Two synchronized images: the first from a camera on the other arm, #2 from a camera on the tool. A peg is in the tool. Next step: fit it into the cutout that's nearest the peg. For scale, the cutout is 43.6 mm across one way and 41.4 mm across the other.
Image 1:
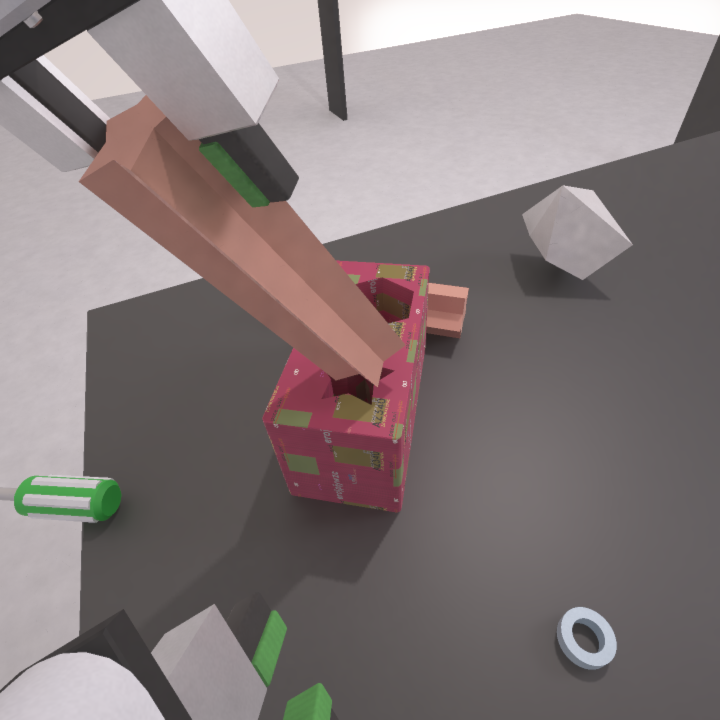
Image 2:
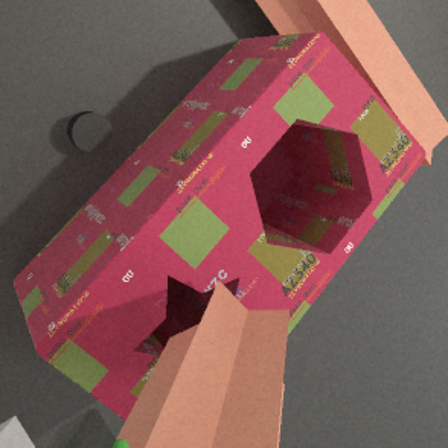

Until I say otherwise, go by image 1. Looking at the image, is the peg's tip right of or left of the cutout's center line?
right

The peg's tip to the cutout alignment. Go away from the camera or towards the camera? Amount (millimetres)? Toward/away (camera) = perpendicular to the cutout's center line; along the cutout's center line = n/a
2.8 mm towards

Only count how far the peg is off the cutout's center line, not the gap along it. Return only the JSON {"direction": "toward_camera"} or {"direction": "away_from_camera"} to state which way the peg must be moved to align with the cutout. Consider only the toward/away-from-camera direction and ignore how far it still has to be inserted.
{"direction": "toward_camera"}

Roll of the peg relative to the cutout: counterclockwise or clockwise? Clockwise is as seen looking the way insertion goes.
clockwise

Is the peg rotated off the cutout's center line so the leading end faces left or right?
right

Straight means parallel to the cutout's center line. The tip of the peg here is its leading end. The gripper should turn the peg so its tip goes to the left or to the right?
So the tip goes to the left.

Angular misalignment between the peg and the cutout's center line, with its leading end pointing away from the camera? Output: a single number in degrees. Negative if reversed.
14

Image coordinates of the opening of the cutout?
(353,375)

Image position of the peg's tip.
(366,352)

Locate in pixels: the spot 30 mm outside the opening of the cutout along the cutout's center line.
(348,335)

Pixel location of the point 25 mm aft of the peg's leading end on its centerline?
(344,330)

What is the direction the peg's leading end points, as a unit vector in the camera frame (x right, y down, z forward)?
[0.45, 0.42, 0.79]

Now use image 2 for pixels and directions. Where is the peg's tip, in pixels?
(234,343)

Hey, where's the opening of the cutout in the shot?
(197,329)

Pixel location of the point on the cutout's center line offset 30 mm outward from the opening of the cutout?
(228,360)

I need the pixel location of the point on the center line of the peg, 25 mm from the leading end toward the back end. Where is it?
(225,374)

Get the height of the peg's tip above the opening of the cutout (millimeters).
13.9

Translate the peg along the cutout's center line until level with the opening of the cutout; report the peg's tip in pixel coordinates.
(220,329)

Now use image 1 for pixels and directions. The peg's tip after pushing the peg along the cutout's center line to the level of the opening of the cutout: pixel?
(368,370)
